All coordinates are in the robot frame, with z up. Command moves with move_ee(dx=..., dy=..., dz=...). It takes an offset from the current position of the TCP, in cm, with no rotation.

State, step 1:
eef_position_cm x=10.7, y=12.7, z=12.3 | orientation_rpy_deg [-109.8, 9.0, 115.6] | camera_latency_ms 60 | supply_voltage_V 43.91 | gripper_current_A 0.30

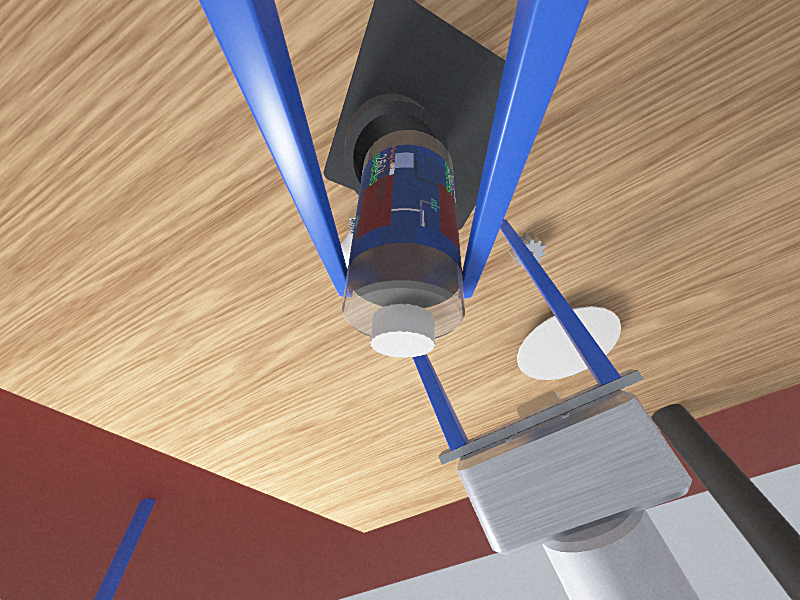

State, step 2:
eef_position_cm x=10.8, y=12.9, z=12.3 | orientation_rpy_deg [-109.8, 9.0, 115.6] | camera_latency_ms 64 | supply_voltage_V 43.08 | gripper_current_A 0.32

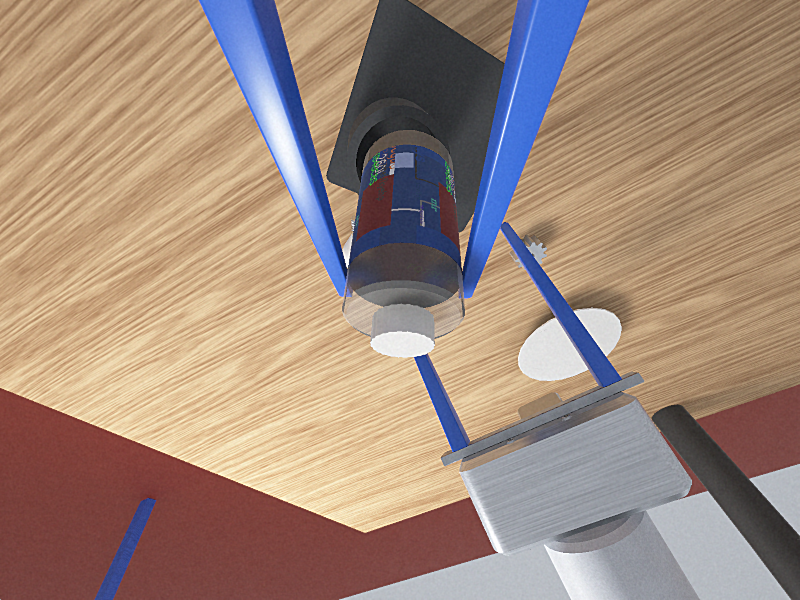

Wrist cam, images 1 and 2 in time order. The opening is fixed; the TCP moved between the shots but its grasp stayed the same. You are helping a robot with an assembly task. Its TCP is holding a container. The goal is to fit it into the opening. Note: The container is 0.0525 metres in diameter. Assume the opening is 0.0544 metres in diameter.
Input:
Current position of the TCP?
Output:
x=10.8, y=12.9, z=12.3
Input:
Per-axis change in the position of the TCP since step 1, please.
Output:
x=0.1, y=0.2, z=0.0
